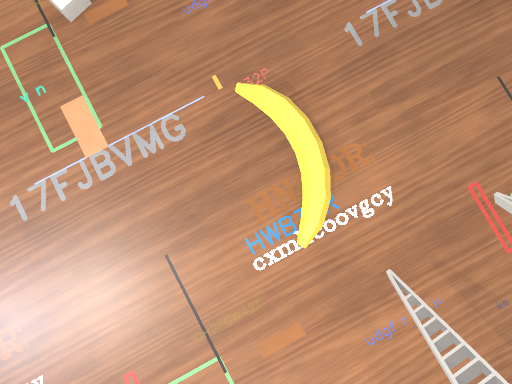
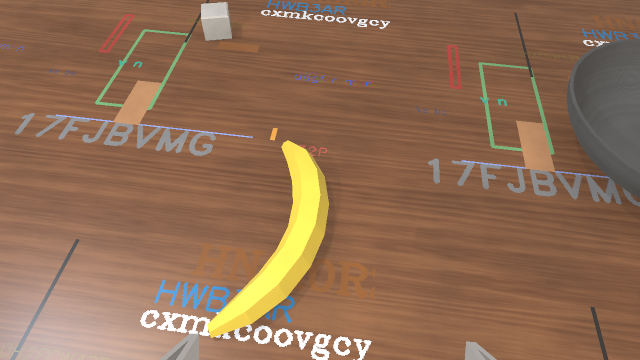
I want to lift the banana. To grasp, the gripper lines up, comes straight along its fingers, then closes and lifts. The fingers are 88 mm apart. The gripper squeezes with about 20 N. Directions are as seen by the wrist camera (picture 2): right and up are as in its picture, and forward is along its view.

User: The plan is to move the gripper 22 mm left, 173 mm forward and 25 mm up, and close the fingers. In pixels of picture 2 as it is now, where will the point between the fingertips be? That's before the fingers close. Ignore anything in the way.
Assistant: (295, 223)

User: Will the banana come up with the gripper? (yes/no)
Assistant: yes
